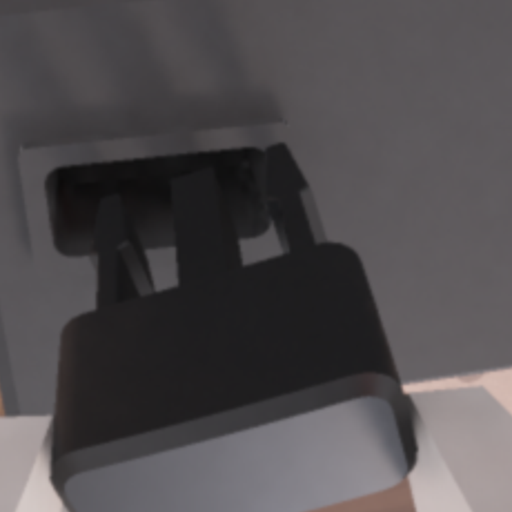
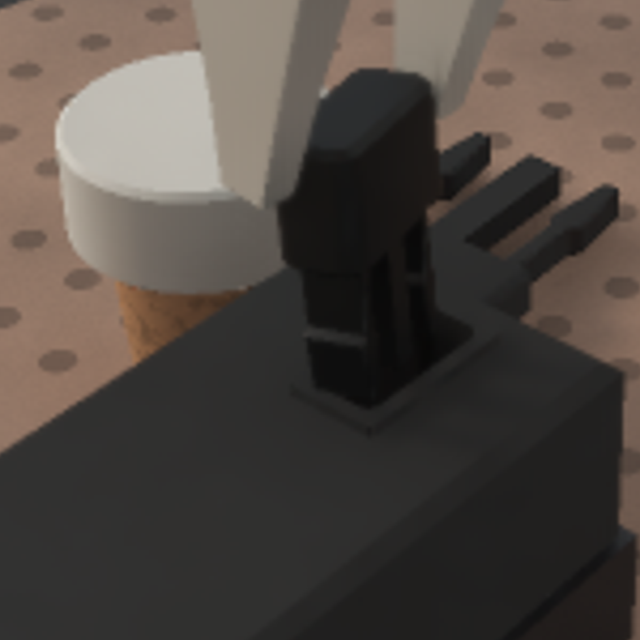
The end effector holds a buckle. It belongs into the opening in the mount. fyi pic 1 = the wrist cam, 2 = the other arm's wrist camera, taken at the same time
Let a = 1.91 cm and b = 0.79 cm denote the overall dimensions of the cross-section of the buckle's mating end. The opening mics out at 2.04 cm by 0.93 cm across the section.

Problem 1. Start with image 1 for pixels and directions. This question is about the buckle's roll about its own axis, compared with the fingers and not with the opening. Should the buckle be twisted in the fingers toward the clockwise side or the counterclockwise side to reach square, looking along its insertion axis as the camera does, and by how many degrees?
the clockwise side, 14.1 degrees

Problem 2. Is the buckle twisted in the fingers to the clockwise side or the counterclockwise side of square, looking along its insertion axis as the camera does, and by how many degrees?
the counterclockwise side, 14.1 degrees

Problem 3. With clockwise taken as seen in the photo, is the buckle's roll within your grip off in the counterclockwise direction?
Yes

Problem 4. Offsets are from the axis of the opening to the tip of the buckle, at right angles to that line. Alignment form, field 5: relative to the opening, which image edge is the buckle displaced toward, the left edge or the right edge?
Right edge

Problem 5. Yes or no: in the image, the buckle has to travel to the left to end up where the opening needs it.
Yes

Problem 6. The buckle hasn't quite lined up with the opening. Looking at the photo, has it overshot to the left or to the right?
It has overshot to the right.

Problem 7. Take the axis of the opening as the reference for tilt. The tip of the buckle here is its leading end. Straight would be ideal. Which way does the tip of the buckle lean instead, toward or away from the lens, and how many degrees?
Toward the lens, 6.4°

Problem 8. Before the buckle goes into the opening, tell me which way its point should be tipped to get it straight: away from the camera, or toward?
Away

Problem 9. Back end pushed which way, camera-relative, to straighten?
Toward the camera.

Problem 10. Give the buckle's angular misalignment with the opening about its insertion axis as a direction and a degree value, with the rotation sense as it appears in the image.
anticlockwise 14.9 deg

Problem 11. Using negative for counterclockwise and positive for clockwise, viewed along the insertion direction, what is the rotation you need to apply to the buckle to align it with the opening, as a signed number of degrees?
+14.9°

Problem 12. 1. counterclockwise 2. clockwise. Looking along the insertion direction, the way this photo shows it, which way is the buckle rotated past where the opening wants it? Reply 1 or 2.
1

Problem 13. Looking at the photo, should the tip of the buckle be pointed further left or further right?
It should be pointed further left.

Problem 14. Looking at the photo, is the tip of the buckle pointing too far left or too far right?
It's pointing too far right.

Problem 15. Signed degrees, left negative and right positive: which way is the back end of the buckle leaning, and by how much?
-3.9°
